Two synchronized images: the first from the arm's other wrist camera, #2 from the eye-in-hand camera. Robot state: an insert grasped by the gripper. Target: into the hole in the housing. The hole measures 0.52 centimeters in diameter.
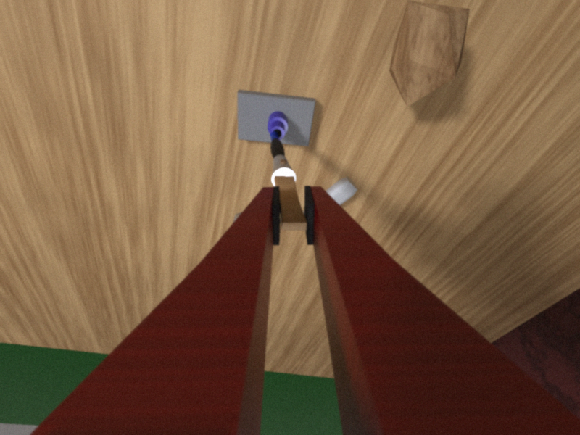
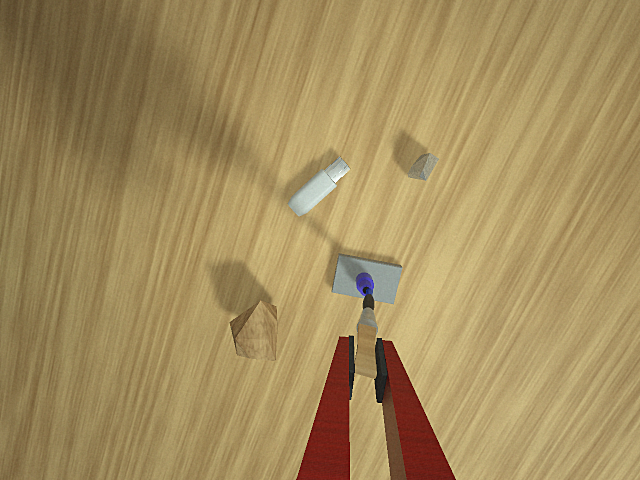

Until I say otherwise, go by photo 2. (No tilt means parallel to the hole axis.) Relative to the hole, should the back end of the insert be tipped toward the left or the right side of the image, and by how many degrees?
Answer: Toward the right side, 6.5 degrees
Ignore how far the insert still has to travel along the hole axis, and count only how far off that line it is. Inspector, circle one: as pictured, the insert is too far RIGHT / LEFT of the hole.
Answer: Right
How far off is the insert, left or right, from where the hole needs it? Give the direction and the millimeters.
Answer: 2 mm right
